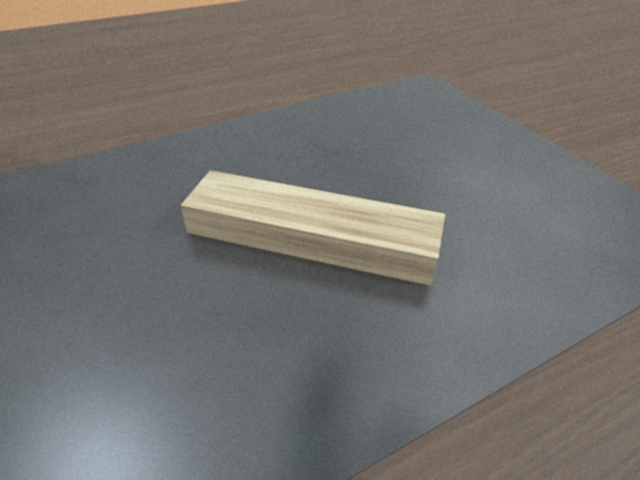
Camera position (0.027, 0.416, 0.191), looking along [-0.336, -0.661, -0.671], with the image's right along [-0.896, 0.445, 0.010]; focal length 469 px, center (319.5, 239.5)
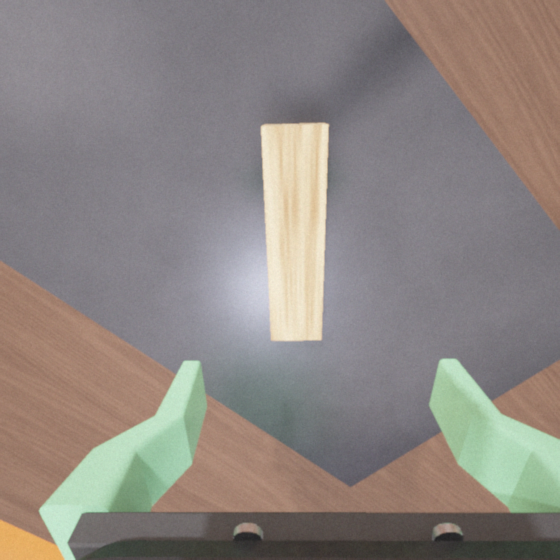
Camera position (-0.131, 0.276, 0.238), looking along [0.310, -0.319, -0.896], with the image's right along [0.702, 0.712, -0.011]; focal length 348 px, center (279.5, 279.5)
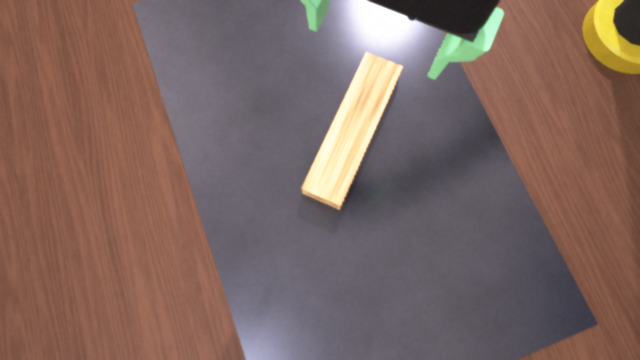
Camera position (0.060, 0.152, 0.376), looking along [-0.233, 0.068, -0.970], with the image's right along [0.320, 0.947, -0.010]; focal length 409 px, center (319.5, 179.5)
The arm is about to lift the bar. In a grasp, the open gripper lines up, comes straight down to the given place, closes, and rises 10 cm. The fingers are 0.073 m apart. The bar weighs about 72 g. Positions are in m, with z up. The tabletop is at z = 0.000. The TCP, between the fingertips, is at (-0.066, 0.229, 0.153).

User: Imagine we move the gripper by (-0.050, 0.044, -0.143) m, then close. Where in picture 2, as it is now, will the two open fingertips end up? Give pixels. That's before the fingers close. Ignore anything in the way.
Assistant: (234, 131) and (356, 129)

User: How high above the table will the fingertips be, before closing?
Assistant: 0.010 m

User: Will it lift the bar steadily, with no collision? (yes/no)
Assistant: yes
